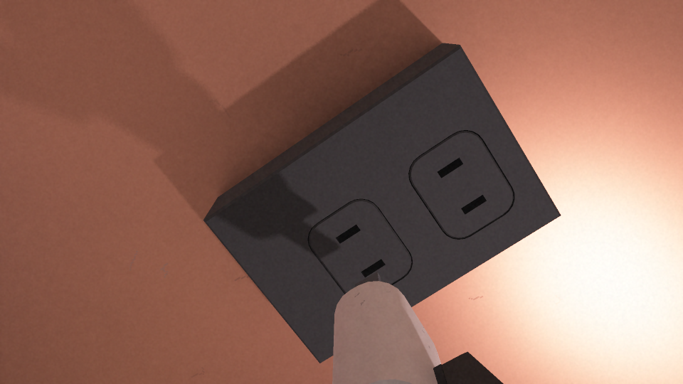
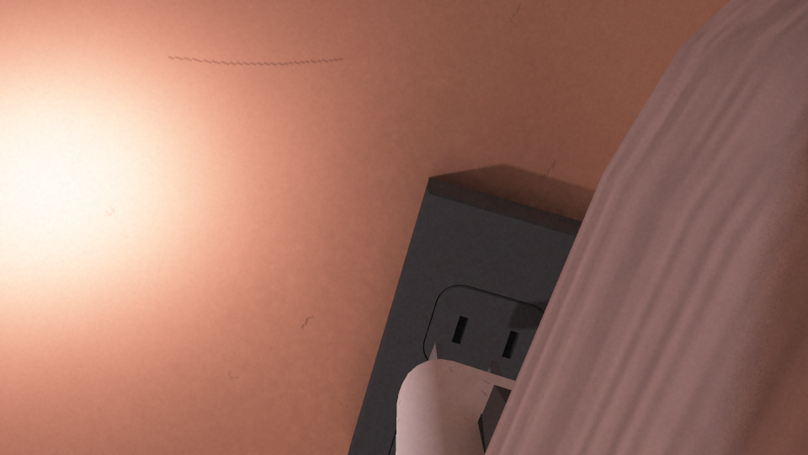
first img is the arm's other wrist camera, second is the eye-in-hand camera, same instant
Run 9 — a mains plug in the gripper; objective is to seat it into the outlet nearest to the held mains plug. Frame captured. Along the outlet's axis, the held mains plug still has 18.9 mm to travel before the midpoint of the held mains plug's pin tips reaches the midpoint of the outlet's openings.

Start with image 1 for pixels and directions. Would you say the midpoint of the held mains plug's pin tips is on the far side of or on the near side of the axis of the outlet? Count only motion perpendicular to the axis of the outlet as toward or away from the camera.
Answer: Far side

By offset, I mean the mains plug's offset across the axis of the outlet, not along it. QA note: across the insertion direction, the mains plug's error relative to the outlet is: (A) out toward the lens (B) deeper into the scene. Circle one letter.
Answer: B

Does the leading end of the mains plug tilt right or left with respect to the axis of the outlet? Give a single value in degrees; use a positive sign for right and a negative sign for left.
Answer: +1.3

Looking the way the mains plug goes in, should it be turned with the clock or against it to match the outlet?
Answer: Against it

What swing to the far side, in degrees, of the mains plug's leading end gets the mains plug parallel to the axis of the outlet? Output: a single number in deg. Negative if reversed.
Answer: -3.4

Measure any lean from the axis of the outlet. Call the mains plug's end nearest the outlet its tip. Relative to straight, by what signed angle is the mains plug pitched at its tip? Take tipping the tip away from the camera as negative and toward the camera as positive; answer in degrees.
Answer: -3.4°
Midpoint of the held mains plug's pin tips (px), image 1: [380, 300]
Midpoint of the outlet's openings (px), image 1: [360, 251]
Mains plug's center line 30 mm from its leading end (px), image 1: [391, 365]
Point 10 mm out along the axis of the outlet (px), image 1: [363, 266]
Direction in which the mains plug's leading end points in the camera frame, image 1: [0.00, -0.24, 0.97]
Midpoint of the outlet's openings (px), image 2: [485, 337]
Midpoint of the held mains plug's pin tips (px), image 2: [461, 364]
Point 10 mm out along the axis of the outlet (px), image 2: [488, 354]
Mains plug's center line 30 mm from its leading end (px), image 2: [477, 444]
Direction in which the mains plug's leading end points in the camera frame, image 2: [0.00, -0.24, 0.97]
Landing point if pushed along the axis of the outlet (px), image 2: [459, 330]
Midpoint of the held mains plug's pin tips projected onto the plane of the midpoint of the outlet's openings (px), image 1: [373, 268]
